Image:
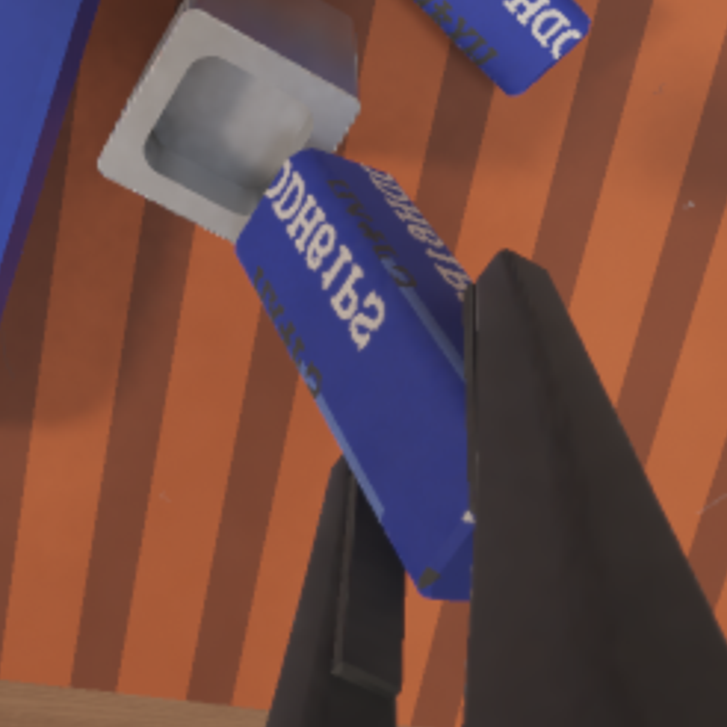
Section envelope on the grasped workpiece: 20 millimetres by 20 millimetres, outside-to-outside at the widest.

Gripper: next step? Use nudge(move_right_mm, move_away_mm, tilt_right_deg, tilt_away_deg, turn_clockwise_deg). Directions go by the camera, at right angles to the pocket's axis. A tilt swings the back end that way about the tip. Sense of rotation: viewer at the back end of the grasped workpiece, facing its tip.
nudge(-13.9, -5.6, -24, -11, 0)

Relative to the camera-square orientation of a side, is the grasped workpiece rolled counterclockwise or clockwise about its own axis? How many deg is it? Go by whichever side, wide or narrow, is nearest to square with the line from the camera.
Counterclockwise, 31°
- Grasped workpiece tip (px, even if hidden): (315, 213)
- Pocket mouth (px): (228, 137)
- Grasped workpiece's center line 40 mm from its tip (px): (439, 405)
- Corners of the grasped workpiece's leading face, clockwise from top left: (297, 145), (394, 179), (331, 276), (232, 249)
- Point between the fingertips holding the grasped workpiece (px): (435, 370)
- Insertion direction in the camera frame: [-0.07, -0.31, 0.95]
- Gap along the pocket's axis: 11.6 mm
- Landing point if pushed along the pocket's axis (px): (316, 183)
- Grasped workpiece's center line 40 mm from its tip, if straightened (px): (309, 356)
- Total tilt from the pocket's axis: 26°
